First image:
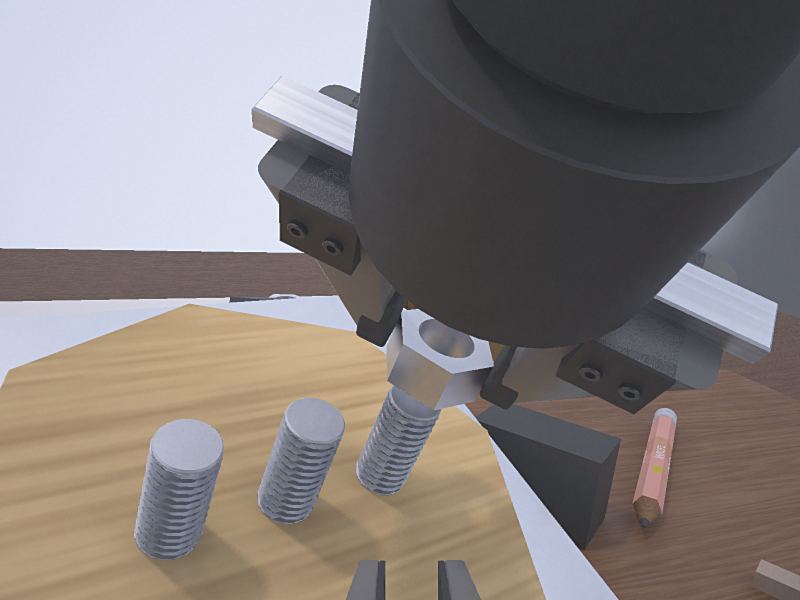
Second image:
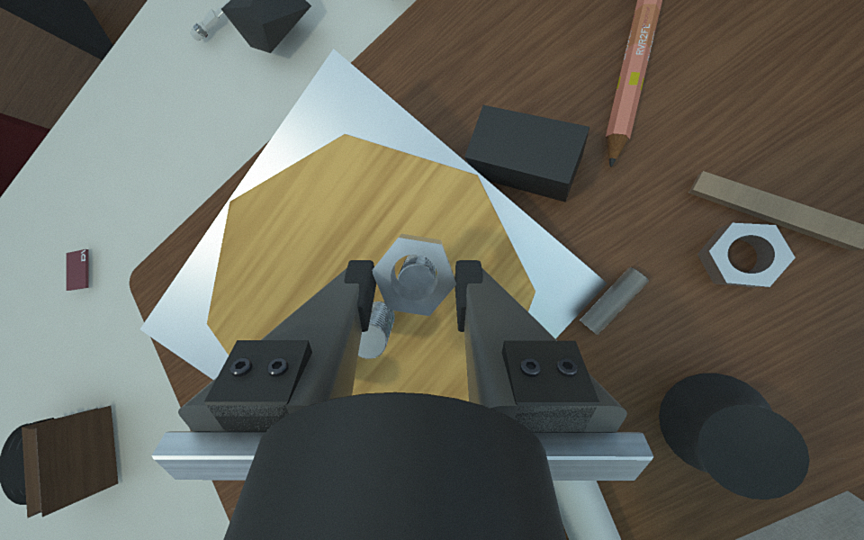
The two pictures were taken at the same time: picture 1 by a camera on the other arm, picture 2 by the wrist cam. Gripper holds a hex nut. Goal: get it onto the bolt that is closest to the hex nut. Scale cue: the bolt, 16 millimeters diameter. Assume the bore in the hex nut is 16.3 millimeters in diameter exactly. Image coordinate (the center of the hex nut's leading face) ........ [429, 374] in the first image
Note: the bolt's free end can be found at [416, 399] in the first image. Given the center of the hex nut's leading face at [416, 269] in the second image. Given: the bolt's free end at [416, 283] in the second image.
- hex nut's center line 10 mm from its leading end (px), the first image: [442, 347]
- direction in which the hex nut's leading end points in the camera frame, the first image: [-0.32, 0.79, 0.52]
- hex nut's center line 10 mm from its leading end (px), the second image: [414, 275]
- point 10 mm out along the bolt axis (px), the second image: [414, 289]
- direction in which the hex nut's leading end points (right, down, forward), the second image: [0.01, -0.20, 0.98]
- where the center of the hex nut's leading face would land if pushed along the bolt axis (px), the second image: [416, 267]
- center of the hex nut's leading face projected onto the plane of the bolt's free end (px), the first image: [423, 386]
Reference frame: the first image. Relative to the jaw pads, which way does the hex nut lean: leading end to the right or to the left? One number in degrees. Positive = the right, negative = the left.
0
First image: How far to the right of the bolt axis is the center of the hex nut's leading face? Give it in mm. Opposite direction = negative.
0.3
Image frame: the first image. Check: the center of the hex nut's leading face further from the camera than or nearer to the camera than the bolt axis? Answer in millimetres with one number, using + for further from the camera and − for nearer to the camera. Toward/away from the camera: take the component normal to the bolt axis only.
6.5
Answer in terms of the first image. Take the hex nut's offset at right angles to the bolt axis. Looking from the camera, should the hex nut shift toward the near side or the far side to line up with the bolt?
Near side
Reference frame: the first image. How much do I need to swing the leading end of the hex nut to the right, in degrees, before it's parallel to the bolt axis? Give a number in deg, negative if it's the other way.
0
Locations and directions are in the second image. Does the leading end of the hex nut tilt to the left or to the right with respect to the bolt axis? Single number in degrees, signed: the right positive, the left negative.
0
